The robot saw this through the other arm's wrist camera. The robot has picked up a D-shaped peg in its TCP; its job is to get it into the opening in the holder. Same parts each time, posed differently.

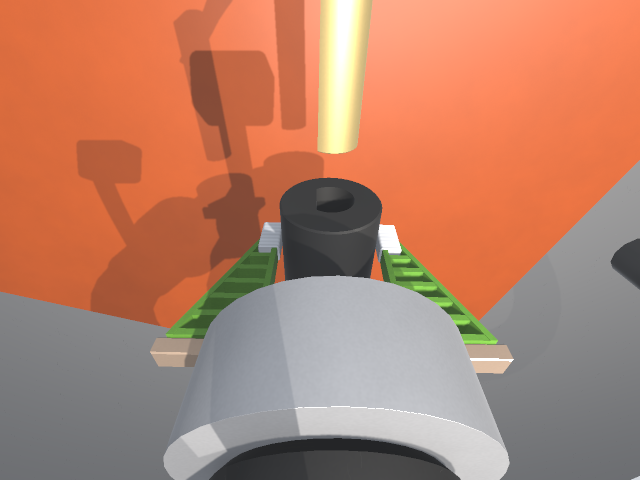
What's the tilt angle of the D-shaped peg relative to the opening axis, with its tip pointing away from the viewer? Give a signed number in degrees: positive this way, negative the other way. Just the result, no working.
0
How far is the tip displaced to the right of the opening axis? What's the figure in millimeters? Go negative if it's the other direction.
0

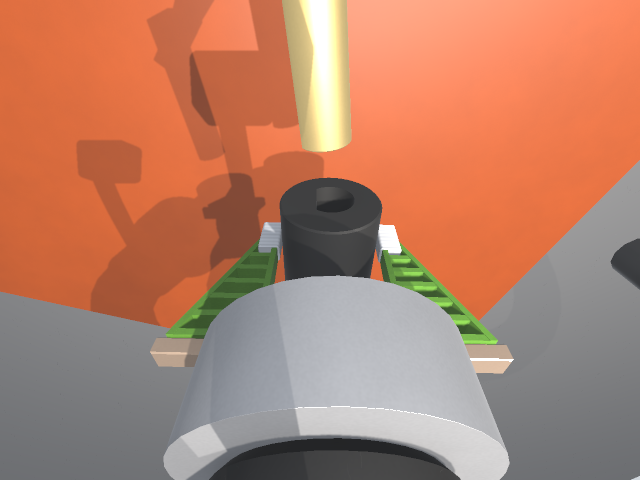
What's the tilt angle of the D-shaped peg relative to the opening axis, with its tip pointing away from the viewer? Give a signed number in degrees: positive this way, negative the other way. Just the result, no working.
0
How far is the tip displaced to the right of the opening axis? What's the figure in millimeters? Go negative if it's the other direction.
-3

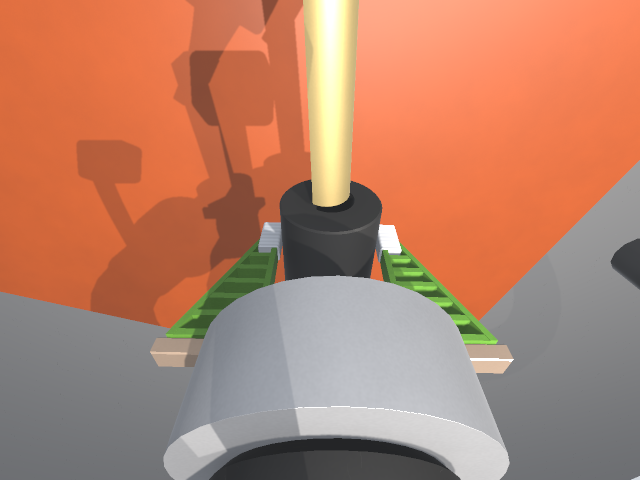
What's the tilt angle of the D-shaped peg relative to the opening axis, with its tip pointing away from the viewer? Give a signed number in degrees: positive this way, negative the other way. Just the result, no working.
+3
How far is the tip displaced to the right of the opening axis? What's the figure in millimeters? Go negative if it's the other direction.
-2

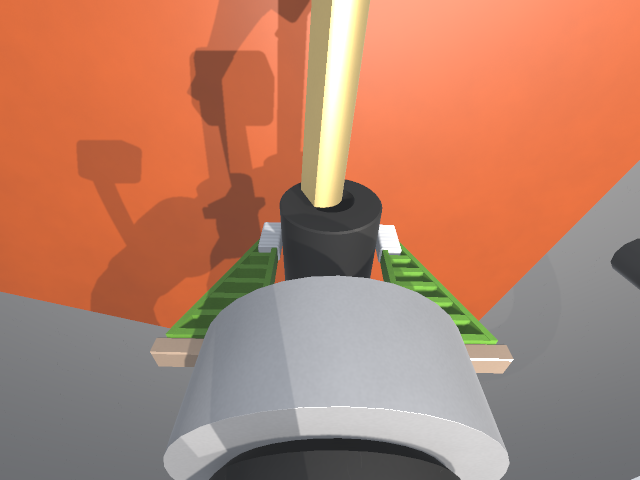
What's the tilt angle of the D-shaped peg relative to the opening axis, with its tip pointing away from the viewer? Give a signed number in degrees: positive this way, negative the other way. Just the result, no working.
-4
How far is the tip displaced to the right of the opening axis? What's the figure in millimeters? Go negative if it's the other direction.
-5

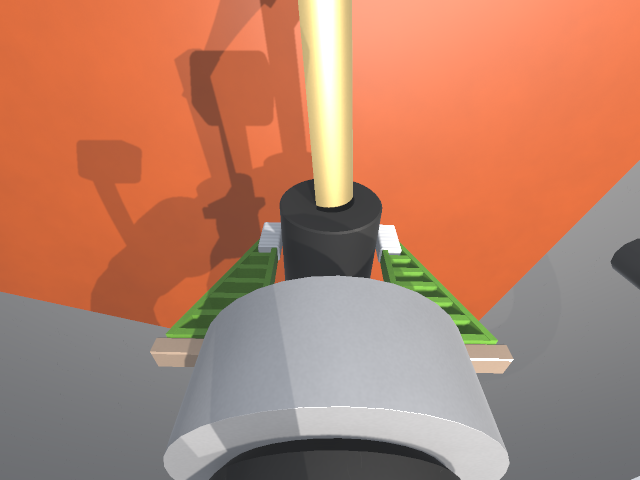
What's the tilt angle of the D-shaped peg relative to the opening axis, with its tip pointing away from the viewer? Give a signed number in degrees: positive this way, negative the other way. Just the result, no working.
-2
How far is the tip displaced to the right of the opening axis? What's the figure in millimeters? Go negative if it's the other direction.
0

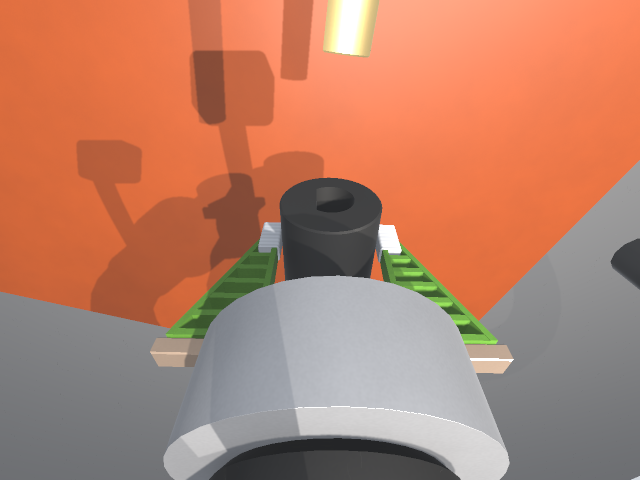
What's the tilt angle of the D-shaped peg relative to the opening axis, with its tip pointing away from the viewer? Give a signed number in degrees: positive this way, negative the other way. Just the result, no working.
-6
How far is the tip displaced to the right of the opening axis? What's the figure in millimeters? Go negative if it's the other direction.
+1

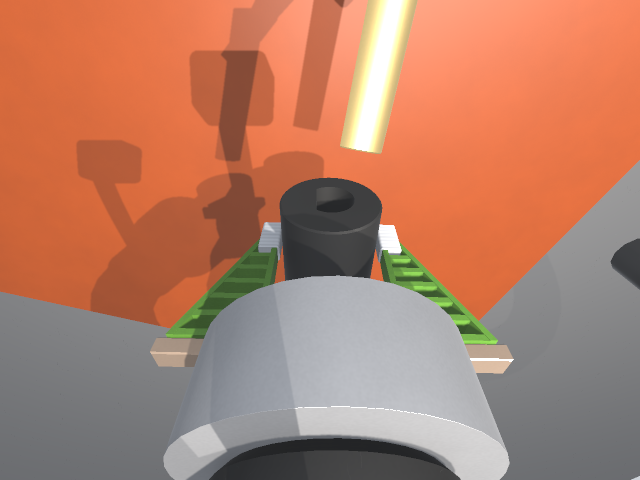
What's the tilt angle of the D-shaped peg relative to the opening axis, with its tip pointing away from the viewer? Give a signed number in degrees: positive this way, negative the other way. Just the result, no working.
-20
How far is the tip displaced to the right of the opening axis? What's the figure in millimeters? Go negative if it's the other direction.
+9

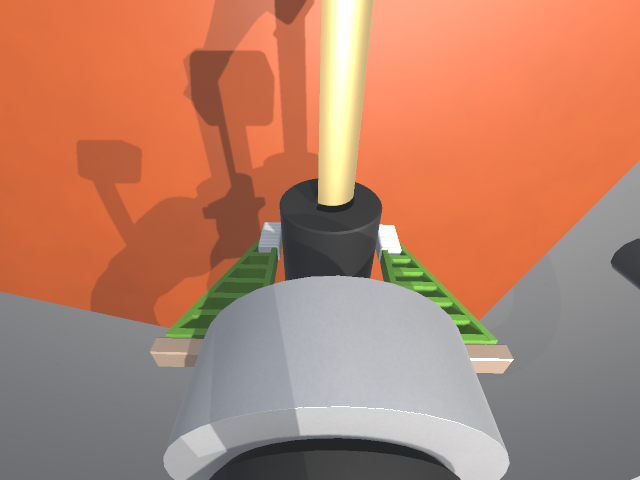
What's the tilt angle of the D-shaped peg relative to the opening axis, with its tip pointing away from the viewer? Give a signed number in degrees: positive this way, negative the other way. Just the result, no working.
0
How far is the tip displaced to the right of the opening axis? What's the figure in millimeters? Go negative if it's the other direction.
0
